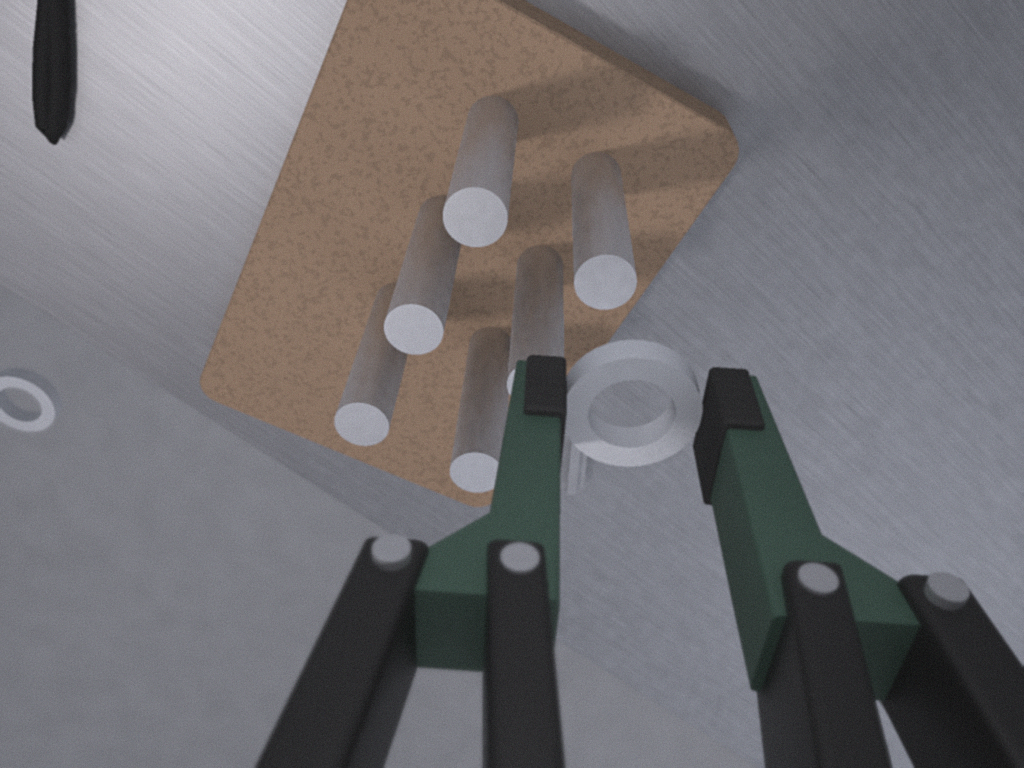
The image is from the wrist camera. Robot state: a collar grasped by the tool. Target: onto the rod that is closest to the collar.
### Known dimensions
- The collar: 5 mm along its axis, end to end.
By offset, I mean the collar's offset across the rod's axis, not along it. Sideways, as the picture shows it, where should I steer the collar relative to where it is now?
Further left
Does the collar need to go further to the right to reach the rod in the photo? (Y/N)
N
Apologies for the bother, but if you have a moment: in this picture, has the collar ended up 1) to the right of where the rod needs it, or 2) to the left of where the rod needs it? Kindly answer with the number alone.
1
